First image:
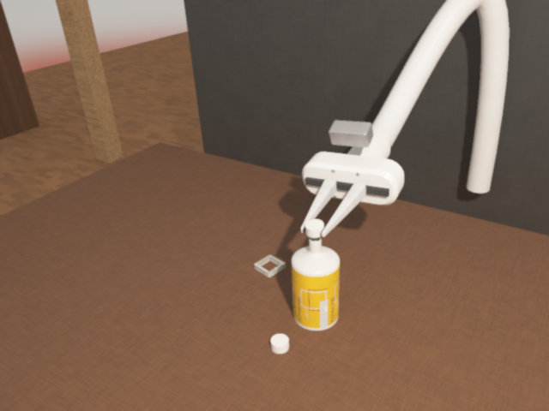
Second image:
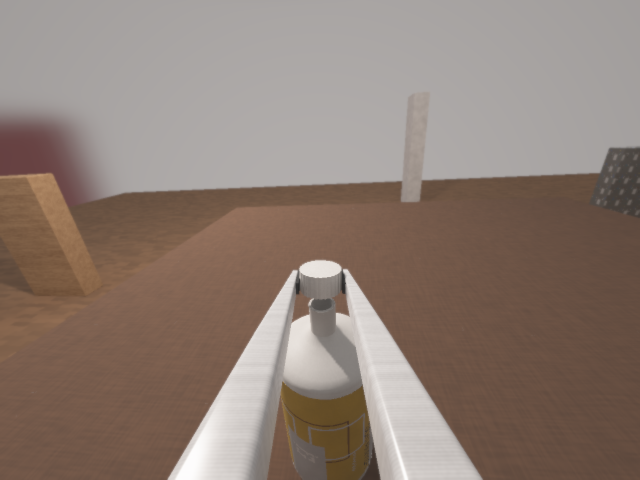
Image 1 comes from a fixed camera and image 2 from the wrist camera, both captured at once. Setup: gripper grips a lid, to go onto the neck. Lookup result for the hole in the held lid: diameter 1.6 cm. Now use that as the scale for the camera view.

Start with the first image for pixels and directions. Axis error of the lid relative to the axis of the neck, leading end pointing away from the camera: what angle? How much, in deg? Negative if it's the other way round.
4
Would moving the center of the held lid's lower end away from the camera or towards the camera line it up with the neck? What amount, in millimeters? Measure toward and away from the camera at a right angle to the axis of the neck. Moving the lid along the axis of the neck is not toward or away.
0 mm
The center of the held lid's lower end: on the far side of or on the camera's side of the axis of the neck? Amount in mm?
0 mm
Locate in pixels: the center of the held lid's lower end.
[315, 232]
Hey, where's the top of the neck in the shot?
[315, 238]
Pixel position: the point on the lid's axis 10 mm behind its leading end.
[314, 225]
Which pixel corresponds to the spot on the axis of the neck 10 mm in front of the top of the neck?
[315, 231]
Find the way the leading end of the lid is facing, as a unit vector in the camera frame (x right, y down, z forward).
[0.13, 0.83, 0.55]
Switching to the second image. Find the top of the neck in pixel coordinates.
[321, 303]
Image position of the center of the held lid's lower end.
[320, 288]
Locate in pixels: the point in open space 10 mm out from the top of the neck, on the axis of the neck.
[320, 287]
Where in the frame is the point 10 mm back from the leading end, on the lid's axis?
[320, 271]
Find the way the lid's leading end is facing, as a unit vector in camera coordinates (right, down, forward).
[0.02, 0.96, 0.29]
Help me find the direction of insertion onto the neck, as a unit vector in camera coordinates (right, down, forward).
[0.06, 0.92, 0.38]
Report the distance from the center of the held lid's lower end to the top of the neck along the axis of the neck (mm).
9
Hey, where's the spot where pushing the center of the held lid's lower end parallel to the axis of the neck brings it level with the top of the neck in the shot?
[321, 303]
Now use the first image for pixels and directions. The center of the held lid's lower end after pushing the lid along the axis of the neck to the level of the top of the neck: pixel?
[315, 239]
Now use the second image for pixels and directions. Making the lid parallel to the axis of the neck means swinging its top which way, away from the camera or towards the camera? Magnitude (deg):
5 degrees towards
